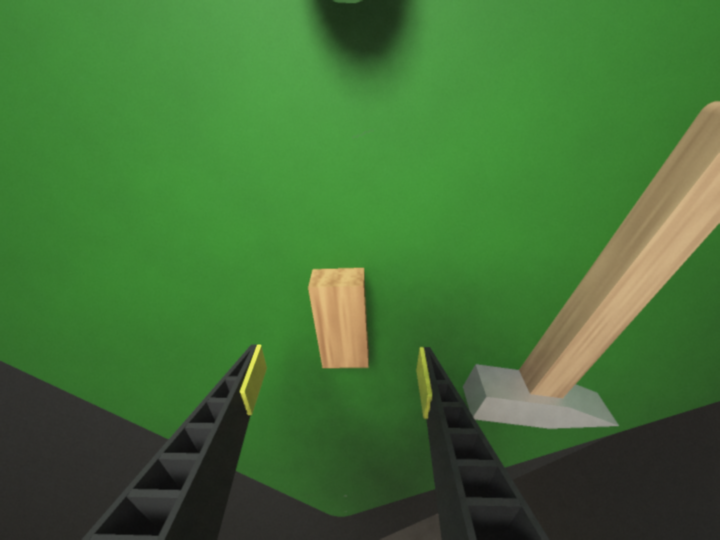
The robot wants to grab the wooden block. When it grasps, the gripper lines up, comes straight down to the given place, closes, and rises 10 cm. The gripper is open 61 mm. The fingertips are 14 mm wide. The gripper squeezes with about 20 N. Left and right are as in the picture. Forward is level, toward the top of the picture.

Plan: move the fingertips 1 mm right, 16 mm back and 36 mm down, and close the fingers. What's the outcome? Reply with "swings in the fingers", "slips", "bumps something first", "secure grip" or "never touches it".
secure grip

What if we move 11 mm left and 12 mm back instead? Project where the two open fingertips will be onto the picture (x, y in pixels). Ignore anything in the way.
(243, 374) and (389, 377)

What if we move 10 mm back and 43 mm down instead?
(289, 304) and (405, 306)

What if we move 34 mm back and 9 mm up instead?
(272, 425) and (412, 428)

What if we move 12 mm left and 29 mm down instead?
(256, 307) and (385, 309)
